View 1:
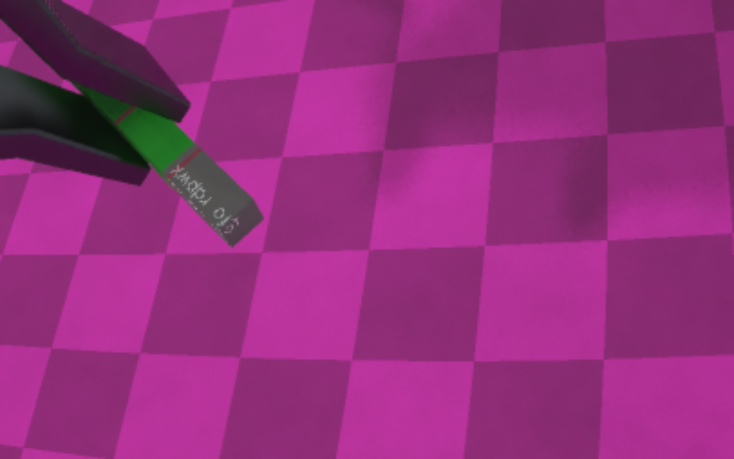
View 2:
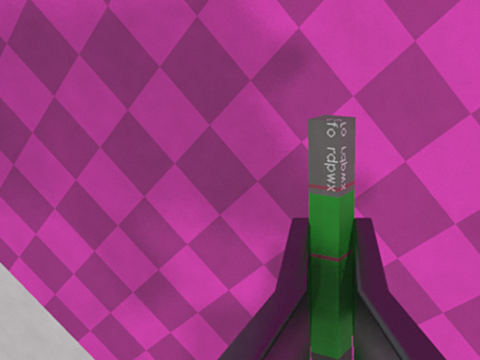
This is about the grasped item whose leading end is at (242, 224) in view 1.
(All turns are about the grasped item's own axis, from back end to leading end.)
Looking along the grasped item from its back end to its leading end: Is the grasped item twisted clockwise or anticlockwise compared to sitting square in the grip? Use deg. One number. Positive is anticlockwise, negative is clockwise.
+28.5
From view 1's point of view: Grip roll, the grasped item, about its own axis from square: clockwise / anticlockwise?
clockwise
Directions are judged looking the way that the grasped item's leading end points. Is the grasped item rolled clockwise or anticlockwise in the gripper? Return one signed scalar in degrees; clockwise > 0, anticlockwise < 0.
-28.5
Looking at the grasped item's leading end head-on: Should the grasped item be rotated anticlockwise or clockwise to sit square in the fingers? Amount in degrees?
anticlockwise, 28.5°
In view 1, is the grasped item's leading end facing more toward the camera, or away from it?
toward
